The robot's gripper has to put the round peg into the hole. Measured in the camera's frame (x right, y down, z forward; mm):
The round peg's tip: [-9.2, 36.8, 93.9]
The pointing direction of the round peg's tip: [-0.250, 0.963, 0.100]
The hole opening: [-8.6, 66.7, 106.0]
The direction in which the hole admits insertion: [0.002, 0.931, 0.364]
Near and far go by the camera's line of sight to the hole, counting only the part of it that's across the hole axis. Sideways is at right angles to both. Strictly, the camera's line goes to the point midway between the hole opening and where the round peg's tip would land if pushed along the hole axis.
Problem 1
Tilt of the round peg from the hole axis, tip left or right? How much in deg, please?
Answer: Left, 16°

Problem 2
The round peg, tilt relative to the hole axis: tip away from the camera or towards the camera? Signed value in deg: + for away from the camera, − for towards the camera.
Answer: -14

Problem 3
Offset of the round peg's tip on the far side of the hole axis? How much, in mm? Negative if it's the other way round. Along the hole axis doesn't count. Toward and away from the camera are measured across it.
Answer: -0.3

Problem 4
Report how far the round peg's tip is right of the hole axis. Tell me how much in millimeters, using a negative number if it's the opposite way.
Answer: -0.6
